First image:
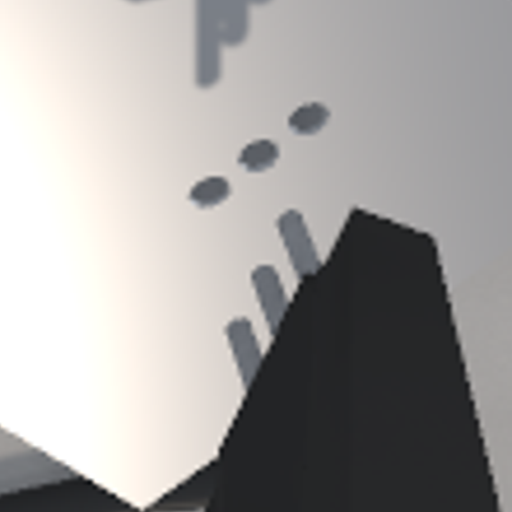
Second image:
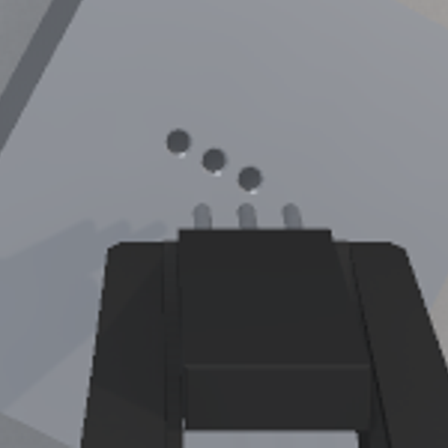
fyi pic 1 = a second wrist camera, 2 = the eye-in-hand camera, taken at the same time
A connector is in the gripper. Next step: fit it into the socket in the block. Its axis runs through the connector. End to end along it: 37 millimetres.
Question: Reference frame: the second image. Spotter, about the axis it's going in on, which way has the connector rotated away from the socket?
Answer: Counterclockwise

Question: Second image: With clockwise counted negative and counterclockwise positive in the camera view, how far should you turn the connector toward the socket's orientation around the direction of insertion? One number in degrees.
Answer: -29°
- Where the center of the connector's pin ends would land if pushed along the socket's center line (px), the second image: [226, 181]

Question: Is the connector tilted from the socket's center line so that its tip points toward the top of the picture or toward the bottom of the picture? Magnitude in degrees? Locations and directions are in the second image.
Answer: 6 deg up

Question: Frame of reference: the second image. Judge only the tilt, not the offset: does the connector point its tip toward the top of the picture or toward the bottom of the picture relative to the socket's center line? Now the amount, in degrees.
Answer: 6 deg up
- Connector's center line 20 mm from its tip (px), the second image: [260, 299]
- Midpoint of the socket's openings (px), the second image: [214, 161]
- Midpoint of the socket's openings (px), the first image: [259, 156]
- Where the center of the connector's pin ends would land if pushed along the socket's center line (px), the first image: [224, 166]
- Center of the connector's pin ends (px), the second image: [246, 211]

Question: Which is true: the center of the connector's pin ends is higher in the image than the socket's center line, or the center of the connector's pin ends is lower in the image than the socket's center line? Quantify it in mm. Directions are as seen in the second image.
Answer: 2 mm lower

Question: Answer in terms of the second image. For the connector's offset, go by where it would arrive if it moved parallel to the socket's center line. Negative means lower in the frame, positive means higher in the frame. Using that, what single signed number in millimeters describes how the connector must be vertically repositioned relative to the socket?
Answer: +2 mm

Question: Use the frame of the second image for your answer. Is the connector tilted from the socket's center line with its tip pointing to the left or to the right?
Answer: Right

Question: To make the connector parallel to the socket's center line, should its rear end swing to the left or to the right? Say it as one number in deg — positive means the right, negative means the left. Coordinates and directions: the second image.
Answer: +8
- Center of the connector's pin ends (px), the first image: [264, 275]
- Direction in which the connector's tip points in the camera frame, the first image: [-0.24, -0.40, 0.88]
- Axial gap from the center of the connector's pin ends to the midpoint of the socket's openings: 12 mm
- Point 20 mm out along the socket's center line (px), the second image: [248, 214]
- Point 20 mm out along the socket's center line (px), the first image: [334, 350]
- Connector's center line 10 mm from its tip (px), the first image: [296, 363]
